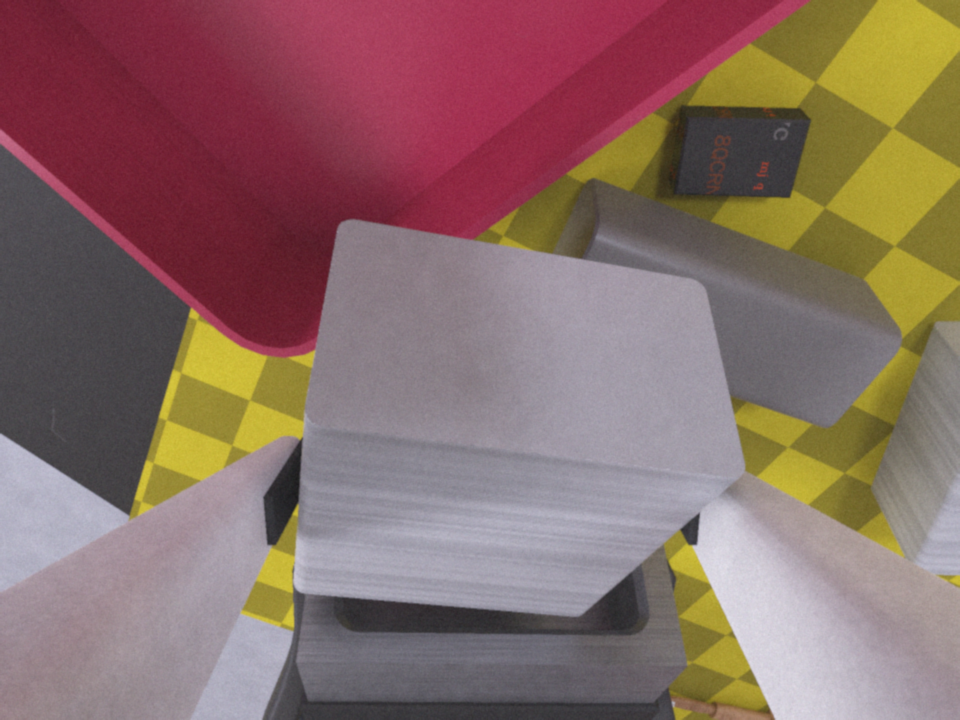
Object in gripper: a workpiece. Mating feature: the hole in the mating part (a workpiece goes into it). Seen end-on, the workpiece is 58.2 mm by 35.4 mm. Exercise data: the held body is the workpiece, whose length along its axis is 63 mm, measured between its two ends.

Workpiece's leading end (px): (448, 519)
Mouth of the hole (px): (492, 537)
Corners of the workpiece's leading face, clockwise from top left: (318, 428), (575, 460), (586, 617), (291, 592)
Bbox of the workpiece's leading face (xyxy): [291, 428, 586, 617]
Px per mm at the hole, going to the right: 4.6
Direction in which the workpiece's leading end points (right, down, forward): [-0.22, 0.57, 0.79]
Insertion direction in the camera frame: [-0.09, 0.65, 0.76]
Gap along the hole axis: 7 mm
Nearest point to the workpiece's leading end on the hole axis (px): (495, 520)
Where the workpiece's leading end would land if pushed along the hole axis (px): (446, 536)
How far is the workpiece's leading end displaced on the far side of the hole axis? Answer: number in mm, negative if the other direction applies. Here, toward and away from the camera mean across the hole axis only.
-2
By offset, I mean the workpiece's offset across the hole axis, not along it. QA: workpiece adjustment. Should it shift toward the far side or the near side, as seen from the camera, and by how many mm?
Far side, 2 mm
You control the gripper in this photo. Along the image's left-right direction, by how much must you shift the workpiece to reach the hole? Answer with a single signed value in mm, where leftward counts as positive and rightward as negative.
-10 mm
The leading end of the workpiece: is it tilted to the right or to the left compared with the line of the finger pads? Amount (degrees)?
Left, 13°
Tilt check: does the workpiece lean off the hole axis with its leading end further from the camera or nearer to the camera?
Further
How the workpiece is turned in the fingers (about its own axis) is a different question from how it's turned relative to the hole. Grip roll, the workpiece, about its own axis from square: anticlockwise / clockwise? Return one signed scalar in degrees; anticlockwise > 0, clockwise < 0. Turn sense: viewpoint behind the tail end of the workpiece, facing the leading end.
-1
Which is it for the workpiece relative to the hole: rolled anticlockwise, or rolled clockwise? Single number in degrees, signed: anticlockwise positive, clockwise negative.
-1
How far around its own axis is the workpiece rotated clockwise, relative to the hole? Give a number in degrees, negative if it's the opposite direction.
1
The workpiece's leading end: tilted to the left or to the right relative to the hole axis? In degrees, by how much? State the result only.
Left, 8°
